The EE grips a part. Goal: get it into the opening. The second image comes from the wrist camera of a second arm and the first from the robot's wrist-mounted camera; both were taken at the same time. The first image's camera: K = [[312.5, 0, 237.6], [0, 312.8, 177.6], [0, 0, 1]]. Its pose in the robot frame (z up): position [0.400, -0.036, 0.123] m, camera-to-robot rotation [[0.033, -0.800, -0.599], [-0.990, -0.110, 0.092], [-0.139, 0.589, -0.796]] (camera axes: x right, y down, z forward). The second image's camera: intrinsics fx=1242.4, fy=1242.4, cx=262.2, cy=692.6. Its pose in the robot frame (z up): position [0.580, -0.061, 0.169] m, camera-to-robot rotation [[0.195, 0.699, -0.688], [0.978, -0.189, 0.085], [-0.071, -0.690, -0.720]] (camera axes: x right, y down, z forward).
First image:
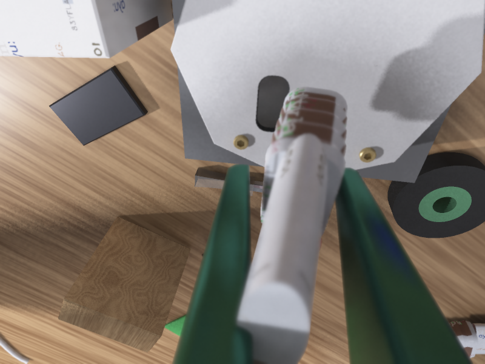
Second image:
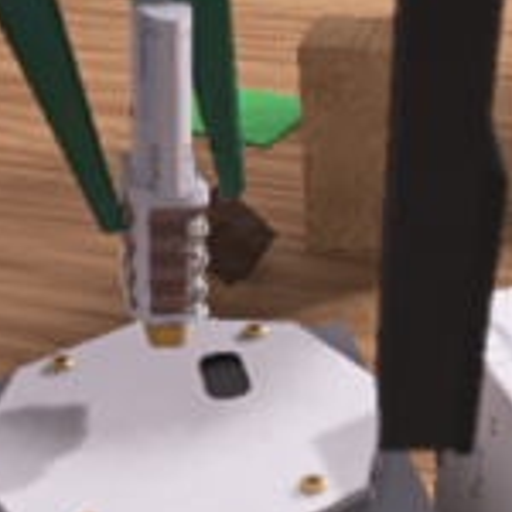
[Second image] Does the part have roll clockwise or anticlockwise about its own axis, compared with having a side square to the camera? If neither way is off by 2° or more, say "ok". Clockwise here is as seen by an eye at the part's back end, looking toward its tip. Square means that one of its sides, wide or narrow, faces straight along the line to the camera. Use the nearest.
anticlockwise

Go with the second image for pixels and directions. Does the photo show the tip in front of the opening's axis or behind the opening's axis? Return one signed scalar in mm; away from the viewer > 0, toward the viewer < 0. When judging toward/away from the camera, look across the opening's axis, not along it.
-3

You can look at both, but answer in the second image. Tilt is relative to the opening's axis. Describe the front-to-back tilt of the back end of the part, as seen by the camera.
Leaning away from the camera

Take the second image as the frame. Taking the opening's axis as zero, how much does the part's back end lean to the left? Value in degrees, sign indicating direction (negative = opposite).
-7

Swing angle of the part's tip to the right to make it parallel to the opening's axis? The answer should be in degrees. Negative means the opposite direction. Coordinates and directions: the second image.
7
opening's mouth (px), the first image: [272, 105]
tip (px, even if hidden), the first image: [311, 121]
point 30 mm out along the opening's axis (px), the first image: [264, 159]
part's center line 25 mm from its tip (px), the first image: [299, 184]
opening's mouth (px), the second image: [224, 374]
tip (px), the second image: [163, 331]
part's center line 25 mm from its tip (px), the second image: [161, 198]
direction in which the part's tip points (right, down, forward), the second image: [-0.04, 0.77, 0.63]
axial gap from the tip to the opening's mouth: 13 mm
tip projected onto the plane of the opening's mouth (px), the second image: [171, 389]
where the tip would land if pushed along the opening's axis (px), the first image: [309, 102]
